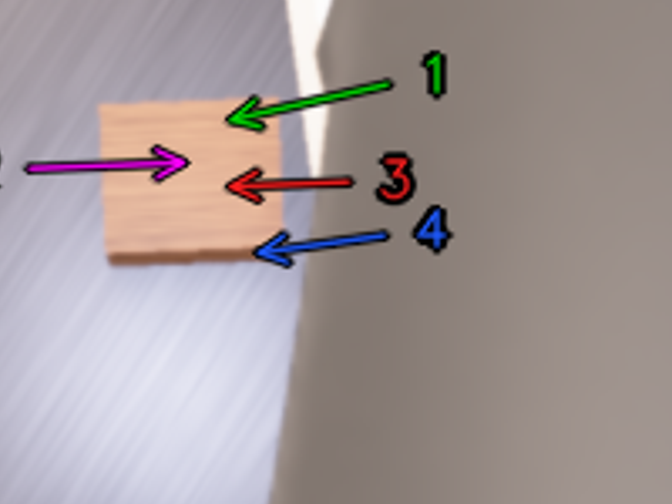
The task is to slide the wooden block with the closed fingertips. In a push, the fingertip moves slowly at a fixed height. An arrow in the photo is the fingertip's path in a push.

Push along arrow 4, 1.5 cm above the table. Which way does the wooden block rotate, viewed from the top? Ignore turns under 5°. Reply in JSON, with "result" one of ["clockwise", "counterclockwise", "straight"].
{"result": "clockwise"}
